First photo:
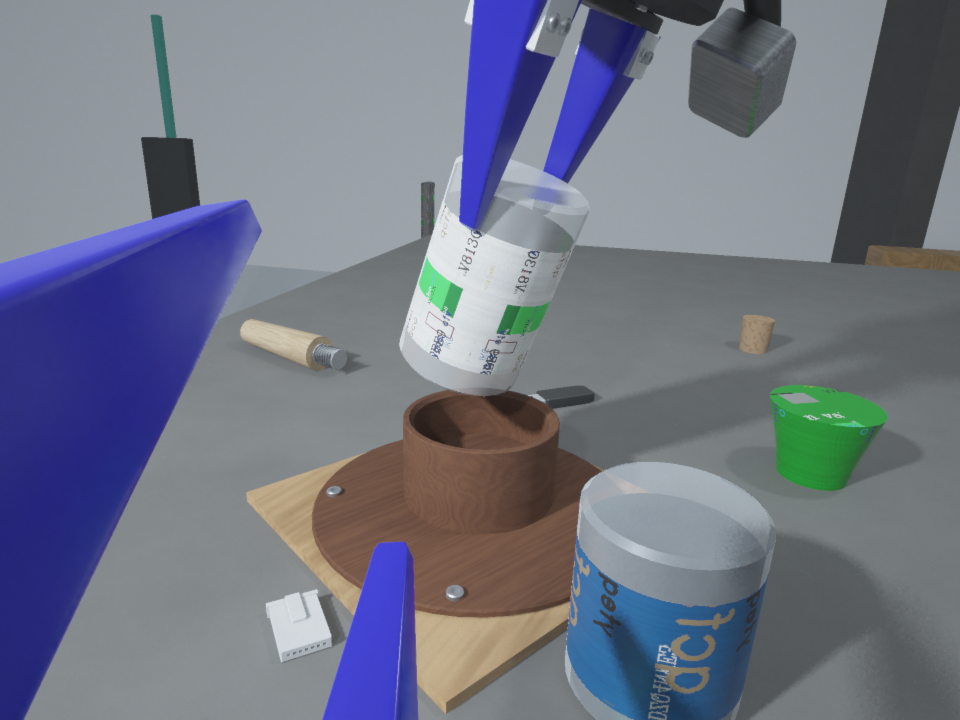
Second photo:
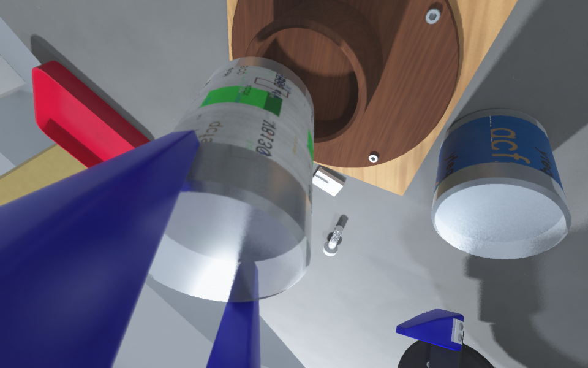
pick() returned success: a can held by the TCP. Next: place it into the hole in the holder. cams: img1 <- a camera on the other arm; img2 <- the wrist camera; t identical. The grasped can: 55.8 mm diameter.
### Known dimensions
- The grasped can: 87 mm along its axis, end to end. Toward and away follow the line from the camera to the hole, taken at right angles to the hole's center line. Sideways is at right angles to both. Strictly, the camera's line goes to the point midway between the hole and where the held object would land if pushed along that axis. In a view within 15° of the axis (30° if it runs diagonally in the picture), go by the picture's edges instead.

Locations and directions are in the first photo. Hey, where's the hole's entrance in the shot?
[481, 416]
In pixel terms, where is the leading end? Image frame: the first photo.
[458, 361]
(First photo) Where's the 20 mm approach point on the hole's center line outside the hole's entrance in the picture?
[482, 375]
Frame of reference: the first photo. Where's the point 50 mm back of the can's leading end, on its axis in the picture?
[494, 263]
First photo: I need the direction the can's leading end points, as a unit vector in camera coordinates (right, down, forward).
[-0.32, 0.82, 0.48]
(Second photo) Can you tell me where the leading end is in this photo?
[258, 112]
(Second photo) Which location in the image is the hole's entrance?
[300, 91]
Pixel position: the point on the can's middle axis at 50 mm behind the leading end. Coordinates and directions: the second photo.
[239, 175]
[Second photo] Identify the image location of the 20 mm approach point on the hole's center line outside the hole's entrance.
[285, 109]
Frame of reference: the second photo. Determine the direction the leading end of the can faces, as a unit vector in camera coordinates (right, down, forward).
[0.06, -0.66, 0.75]
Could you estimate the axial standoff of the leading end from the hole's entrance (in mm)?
24.1 mm
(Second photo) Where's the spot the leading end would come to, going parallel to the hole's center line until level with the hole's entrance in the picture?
[279, 91]
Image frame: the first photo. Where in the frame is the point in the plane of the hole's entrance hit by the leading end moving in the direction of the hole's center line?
[457, 409]
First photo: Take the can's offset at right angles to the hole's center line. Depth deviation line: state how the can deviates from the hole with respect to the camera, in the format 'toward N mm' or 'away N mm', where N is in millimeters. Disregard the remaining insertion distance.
away 6.7 mm
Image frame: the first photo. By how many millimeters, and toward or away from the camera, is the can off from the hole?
6.7 mm away from the camera.
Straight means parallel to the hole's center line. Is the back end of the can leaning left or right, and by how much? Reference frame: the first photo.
Right, 16.8°
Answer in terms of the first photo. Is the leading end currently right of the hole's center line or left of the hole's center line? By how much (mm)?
left, 11.4 mm
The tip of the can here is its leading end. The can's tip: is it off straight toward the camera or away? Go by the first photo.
Away, by 11.4°.
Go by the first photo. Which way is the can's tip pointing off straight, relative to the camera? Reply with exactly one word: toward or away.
away
